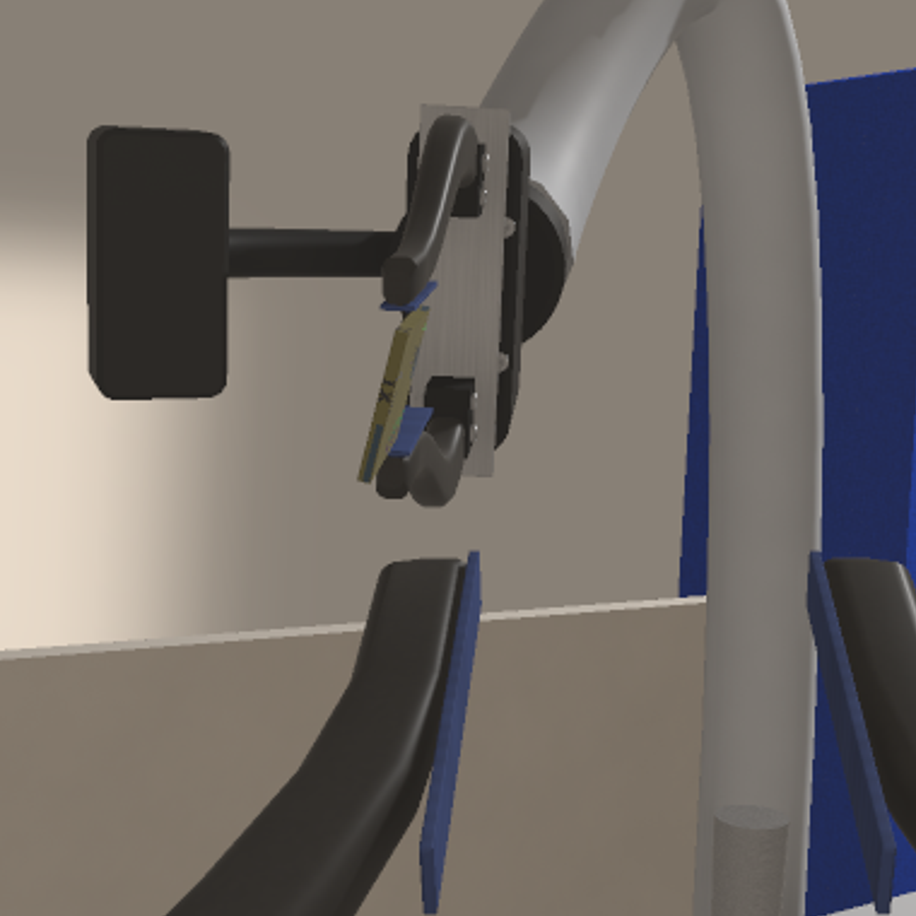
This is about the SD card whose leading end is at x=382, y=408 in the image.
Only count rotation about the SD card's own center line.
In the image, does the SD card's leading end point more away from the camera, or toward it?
toward

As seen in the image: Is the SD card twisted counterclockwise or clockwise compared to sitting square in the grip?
clockwise

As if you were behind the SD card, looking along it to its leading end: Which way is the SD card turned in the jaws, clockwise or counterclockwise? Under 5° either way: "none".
counterclockwise
